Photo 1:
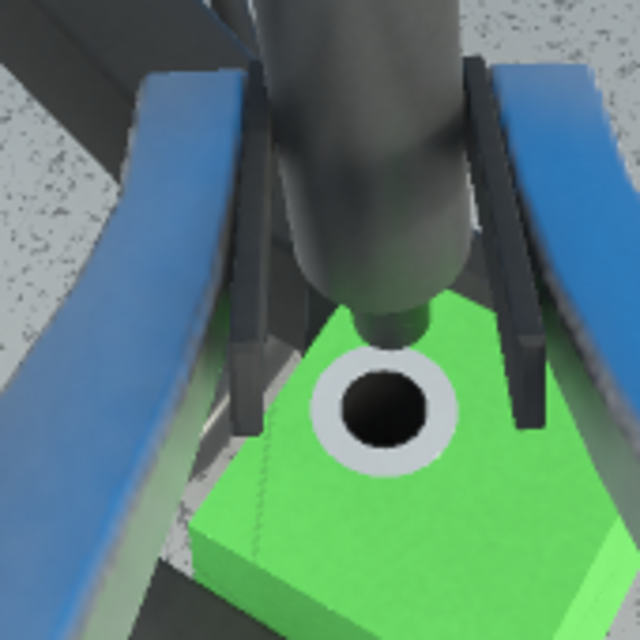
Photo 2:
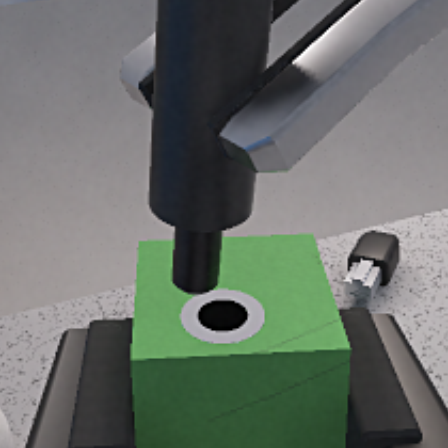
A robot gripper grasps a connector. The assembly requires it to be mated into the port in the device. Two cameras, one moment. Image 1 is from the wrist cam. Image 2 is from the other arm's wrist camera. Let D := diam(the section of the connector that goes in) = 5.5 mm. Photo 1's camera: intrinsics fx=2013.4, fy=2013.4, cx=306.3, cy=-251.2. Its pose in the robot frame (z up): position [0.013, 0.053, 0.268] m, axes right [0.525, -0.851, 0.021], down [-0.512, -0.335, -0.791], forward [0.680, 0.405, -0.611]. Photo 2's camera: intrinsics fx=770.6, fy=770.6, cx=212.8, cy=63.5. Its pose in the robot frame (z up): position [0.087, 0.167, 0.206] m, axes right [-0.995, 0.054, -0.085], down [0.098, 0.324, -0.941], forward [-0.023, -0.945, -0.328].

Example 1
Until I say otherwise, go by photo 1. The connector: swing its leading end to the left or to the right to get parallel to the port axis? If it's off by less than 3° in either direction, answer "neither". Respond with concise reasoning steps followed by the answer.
Leading end at (392,320)
30 mm back along its center line: (362,55)
If it were straight, that would be at (394,32)
The difference has a component of 32.0 px to the left
At about 16.96 px/mm, that's 32.0 / 16.96 = 1.9 mm
Its rear end leans asin(1.9 / 30) = 4° that way, so its leading end points to the right
So: left
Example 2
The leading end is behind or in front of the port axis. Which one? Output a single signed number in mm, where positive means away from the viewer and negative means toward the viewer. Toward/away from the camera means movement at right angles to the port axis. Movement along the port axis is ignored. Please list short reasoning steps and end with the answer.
Photo 1: leading end at (392,320), port at (383,408)
Photo 2: leading end at (194,284), port at (222,315)
Let g be the gap along the axis, d the offset away from photo 1's camera, and s the offset to the right in photo 1
s ≈ 0.5 mm
In photo 1 it looks 5.8 mm out along the axis: 0.51 g + 0.86 d = 5.8
In photo 2 it looks 3.4 mm out along the axis: 0.79 g - 0.33 d + 0.51 s = 3.4
Solving: g = 5.4 mm, d = 3.5 mm
So: 3.5
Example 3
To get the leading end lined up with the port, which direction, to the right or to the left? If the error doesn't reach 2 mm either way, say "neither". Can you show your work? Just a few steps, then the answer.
Leading end at (392,320), port at (383,408)
Gap along the axis ≈ 5.4 mm
Pushed straight in, it lands at (391,364)
Its miss has a component of 7.6 px to the right
Scale that way ≈ 14.27 px/mm
Offset = 7.6 / 14.27 = 0.5 mm
So: neither
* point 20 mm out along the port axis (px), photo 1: (384,237)
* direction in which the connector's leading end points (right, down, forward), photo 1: [0.09, 0.72, 0.69]
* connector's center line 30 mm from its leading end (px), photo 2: (212,42)
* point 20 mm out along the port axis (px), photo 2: (220,166)
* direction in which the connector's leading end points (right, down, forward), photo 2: [-0.07, 0.93, 0.35]
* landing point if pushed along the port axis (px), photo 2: (195,323)
